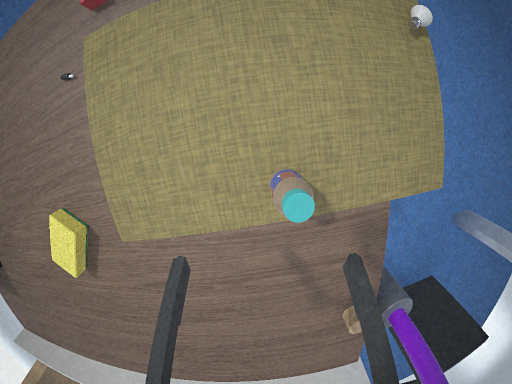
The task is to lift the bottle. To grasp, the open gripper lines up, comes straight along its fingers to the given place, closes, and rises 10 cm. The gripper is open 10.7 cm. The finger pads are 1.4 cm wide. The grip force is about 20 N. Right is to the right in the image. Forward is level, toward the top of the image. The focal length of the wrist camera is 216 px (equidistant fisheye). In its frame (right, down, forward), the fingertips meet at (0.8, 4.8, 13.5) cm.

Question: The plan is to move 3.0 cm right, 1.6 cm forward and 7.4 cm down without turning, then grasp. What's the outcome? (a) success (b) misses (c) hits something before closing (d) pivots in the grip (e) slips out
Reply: a

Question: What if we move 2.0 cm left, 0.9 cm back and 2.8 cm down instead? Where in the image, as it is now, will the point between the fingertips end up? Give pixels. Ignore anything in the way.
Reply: (241, 254)

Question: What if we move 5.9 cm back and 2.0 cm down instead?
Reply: (265, 304)

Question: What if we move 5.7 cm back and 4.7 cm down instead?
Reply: (264, 283)
